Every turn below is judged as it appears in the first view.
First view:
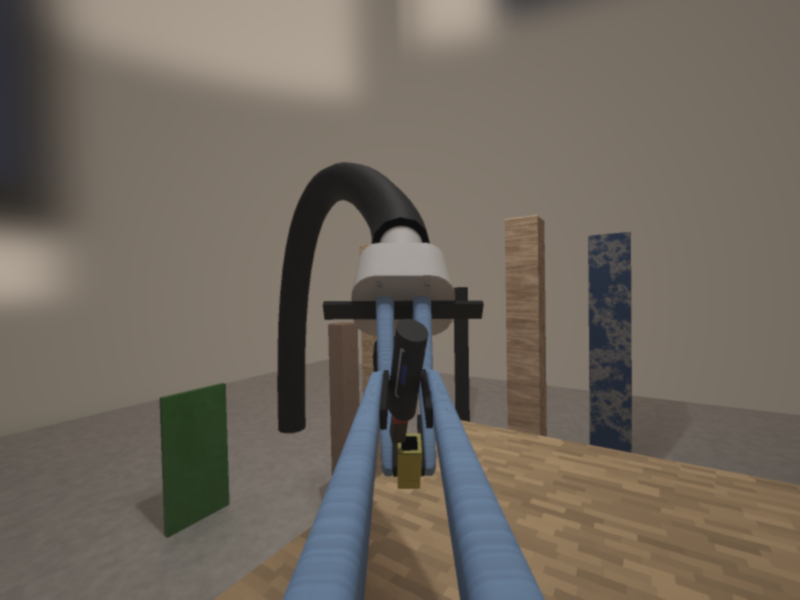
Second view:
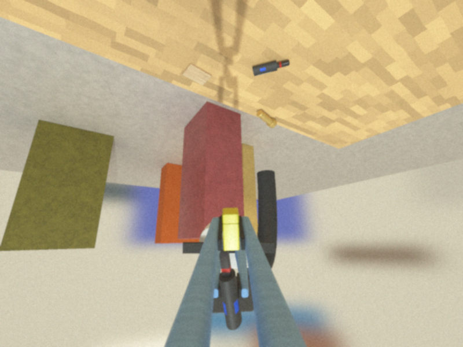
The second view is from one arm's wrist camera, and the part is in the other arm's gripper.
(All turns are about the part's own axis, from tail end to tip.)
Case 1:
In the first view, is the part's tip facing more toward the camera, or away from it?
away

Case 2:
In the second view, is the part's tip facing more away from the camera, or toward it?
toward
